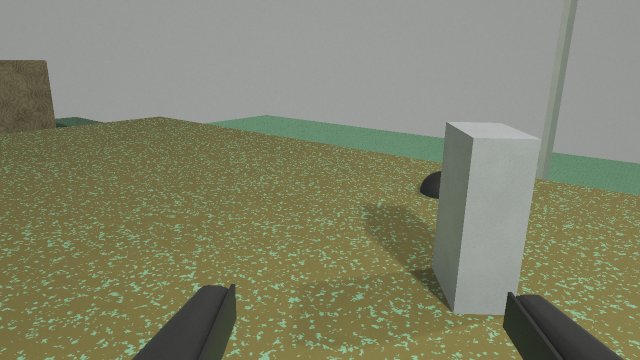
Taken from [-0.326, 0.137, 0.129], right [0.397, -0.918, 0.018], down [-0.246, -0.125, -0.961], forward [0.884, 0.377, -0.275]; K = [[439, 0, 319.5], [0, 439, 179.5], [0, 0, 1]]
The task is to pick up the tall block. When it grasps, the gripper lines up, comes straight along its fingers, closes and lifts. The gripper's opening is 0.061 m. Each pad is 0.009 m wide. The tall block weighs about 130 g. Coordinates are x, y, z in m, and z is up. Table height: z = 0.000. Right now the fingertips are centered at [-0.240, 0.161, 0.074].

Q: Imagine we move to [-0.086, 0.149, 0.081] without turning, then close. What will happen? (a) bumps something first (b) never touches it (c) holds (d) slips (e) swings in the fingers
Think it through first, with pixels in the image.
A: Open fingertips: [421, 150] and [539, 152]
Their height above the table: 0.081 m
Way in: clear.
The fingers overlap it by 0.024 m from their tips.
Width at the pads: 0.030 m
Once gripped, the pads press on it head-on.
Weight: about 130 g
Center of mass: [478, 213]
The pads can hold that.
Answer: c

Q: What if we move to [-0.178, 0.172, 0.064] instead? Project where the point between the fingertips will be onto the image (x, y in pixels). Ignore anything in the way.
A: [388, 238]

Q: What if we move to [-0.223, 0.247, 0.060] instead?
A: [141, 259]

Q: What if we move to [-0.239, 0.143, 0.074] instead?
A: [451, 320]
